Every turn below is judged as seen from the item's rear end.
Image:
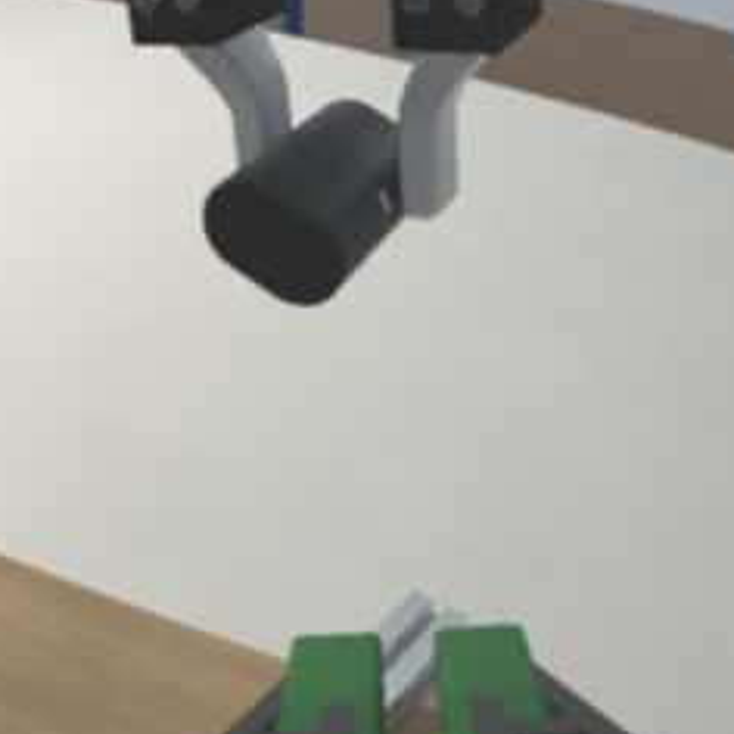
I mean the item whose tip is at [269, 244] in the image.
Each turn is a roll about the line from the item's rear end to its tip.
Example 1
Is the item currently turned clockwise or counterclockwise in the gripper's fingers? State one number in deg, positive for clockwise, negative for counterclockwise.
-31
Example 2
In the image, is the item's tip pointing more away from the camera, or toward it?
toward
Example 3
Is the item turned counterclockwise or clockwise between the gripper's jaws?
counterclockwise
